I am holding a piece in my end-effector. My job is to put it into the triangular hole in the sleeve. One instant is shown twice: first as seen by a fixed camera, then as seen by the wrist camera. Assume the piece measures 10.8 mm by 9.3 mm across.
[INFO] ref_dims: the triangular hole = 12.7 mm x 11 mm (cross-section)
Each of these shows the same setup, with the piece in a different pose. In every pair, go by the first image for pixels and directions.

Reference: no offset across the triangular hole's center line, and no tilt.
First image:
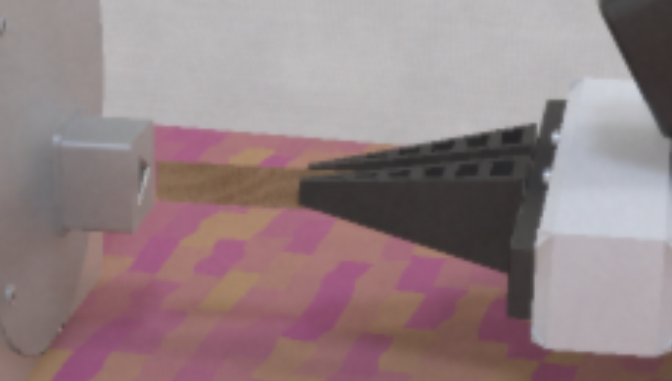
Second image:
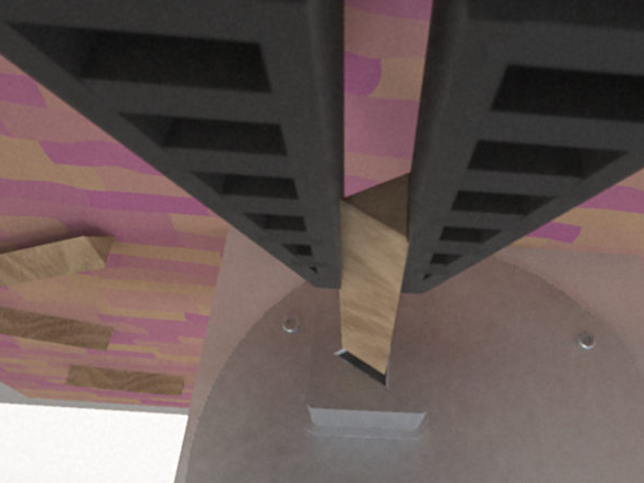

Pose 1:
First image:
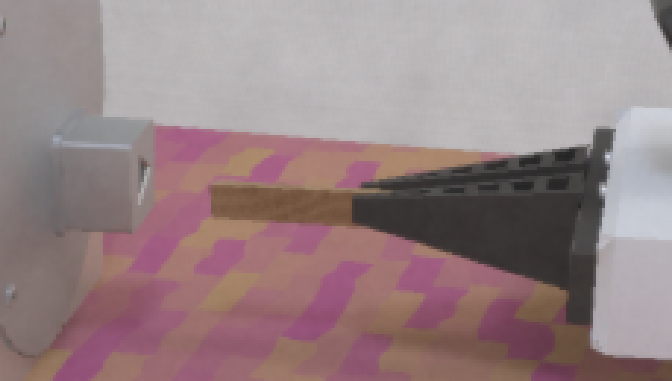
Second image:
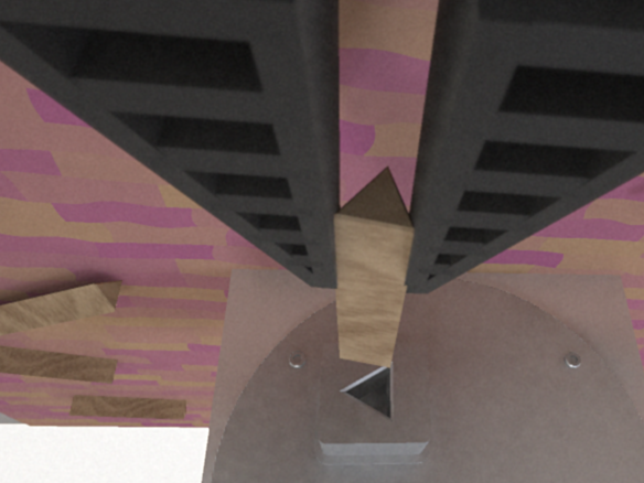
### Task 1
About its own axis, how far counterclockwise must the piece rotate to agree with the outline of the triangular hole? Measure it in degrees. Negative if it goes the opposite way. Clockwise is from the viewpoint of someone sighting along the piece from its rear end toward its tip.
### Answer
-19

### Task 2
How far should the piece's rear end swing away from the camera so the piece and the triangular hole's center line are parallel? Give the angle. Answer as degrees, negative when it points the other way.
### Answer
0

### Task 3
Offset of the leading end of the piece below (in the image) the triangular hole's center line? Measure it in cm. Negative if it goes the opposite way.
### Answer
0.3

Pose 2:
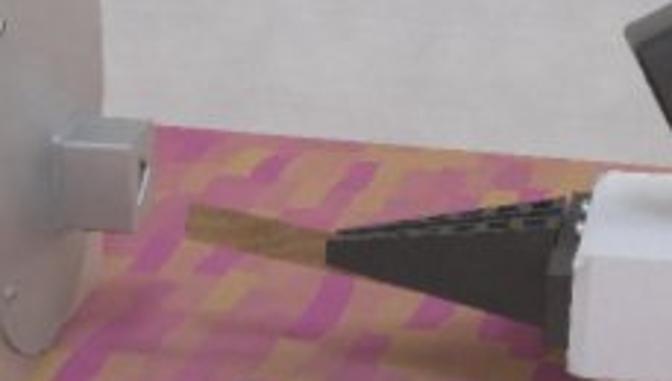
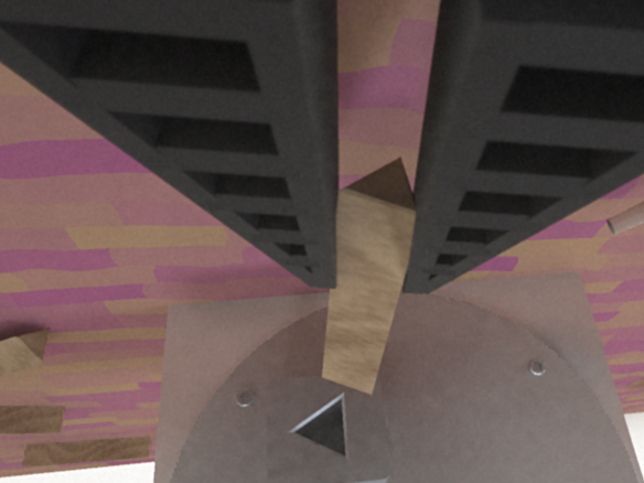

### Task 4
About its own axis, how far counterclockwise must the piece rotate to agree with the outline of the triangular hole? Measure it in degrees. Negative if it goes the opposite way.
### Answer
-5

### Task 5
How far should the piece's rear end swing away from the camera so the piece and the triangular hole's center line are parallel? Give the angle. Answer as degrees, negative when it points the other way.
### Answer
3

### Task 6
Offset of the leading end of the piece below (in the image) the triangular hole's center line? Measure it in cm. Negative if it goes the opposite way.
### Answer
0.9

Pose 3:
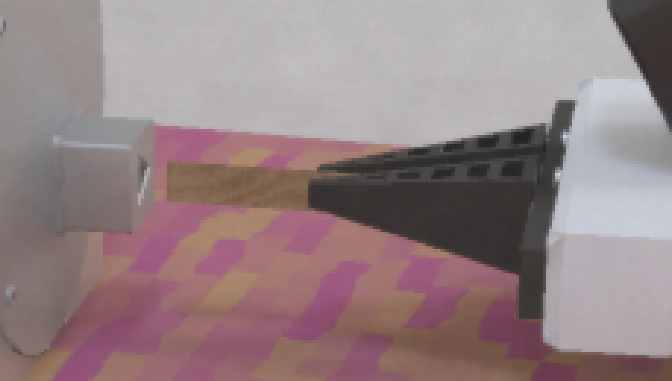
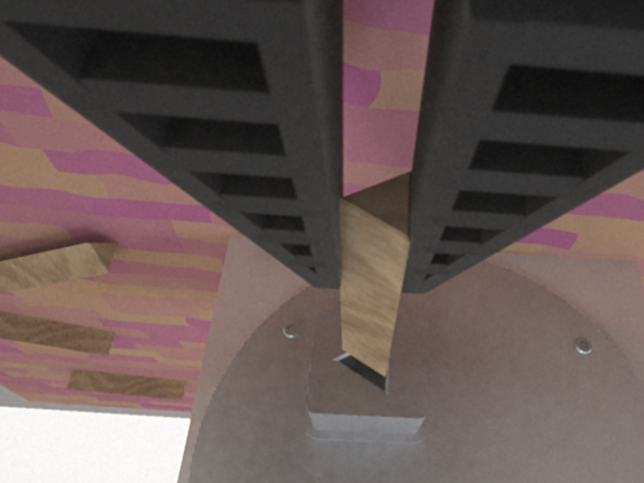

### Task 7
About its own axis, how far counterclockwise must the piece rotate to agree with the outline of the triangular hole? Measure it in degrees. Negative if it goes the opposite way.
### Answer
0

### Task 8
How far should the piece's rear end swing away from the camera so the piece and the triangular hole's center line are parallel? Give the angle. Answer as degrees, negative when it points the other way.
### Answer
0

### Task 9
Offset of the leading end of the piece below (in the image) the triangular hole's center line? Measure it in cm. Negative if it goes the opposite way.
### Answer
0.0

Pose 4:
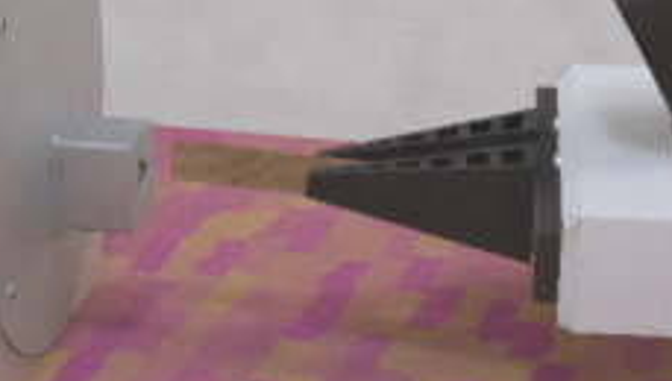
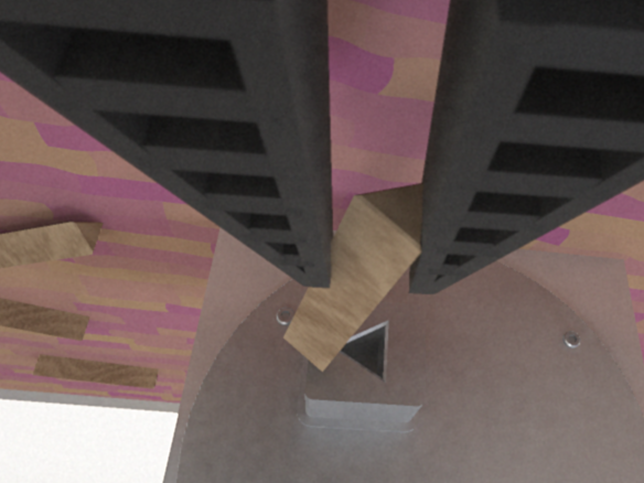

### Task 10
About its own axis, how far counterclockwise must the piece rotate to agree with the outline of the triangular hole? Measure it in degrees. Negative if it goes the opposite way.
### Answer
4

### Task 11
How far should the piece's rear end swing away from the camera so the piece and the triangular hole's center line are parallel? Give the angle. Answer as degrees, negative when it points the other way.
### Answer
11

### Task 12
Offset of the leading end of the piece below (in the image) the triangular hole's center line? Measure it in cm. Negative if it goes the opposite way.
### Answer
-0.5

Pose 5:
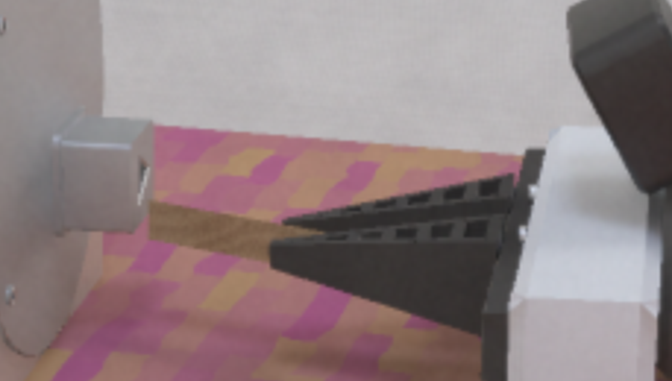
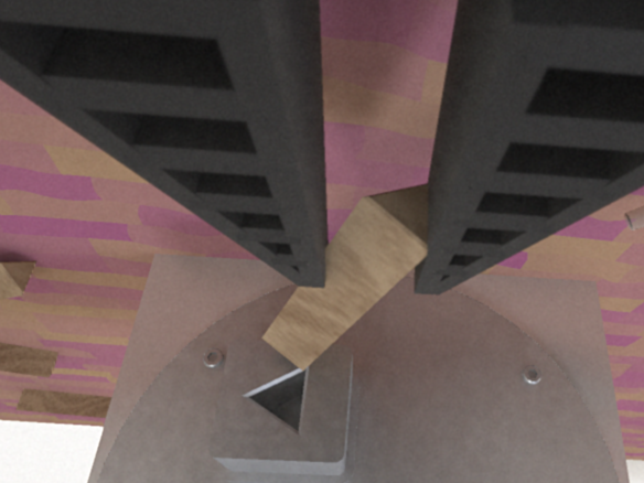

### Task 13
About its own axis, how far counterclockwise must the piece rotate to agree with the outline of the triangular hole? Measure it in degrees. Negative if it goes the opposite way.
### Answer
0

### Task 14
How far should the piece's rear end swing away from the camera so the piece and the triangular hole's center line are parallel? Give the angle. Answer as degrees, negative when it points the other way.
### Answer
20

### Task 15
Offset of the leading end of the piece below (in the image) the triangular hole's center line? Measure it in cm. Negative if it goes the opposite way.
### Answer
1.0
